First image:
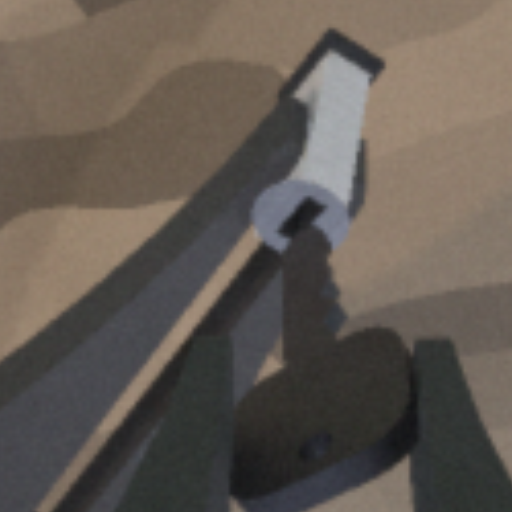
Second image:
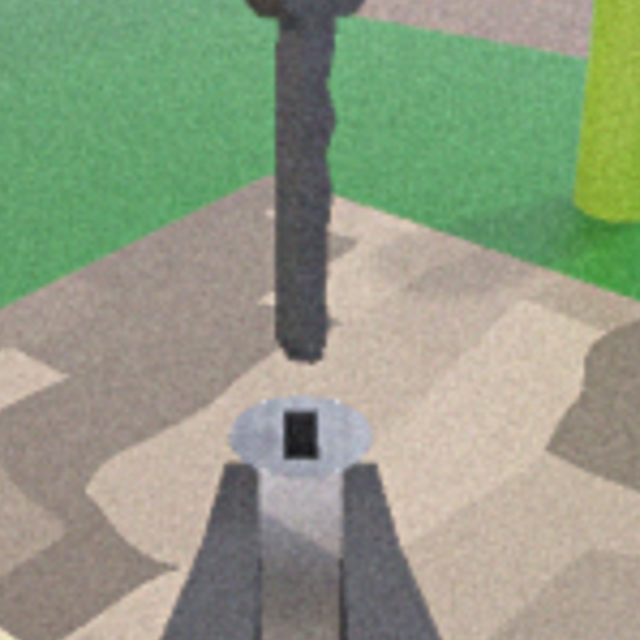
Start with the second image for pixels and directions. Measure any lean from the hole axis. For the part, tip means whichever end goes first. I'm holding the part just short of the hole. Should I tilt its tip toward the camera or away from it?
Away from the camera.
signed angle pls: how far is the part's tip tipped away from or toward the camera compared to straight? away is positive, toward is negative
-15°
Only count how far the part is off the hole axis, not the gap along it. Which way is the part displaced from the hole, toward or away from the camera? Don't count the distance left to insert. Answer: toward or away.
away
